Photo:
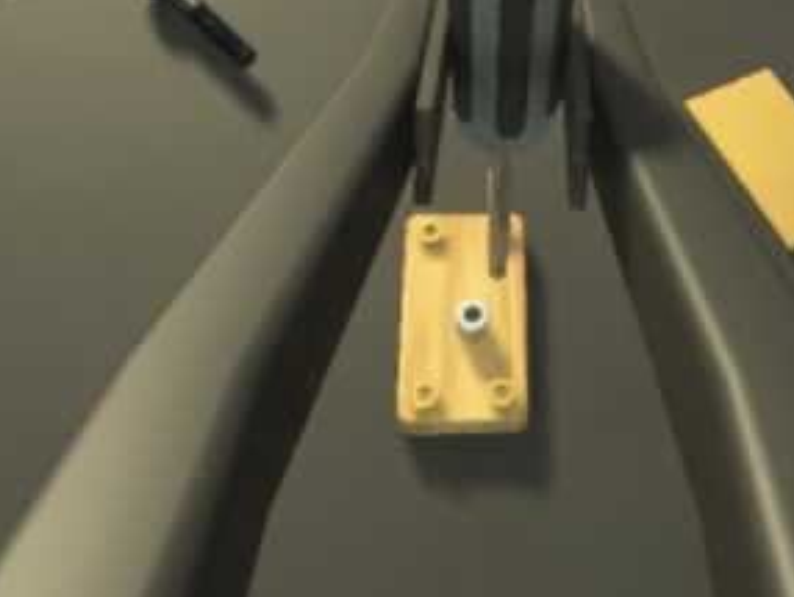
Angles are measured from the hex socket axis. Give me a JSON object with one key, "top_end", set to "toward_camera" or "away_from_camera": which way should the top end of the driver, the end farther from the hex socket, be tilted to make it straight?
{"top_end": "away_from_camera"}
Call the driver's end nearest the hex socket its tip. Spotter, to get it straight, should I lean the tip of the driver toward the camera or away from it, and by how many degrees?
Toward the camera, 12.0°
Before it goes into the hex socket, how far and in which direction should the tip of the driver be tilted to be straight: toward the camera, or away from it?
12.0° toward the camera
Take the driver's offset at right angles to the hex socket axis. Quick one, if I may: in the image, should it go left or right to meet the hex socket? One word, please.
left
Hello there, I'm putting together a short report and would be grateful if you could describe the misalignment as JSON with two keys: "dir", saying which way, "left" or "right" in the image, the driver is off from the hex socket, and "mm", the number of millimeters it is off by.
{"dir": "right", "mm": 4.8}
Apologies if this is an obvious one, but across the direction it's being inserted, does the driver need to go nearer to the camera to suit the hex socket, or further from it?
further
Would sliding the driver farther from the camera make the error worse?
No
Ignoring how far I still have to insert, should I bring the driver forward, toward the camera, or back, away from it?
I should bring it back.
